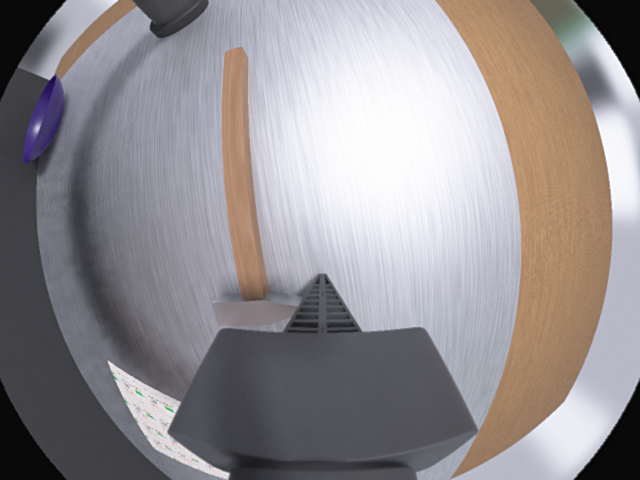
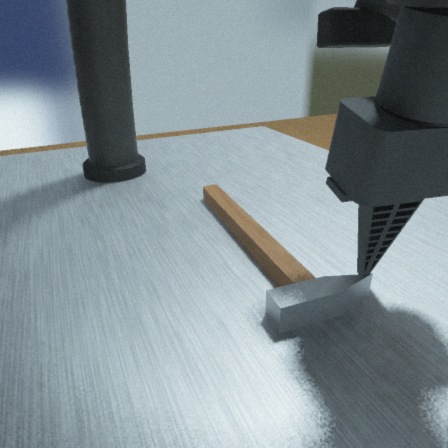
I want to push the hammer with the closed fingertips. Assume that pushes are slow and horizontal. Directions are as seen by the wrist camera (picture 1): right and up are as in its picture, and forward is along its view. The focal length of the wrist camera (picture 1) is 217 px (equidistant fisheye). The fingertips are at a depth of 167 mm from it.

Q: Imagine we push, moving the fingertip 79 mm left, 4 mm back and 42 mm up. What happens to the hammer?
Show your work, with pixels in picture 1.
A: The push goes from (322, 277) to (224, 223).
In picture 1, it goes mostly left.
The center of mass is at (250, 285).
The push's line passes above the center of mass.
Pushing left, above the center of mass, turns it counterclockwise.
Answer: It slides, and turns counterclockwise by about 25° (seen from above).

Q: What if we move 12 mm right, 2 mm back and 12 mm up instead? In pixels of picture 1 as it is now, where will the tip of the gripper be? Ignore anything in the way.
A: (338, 261)
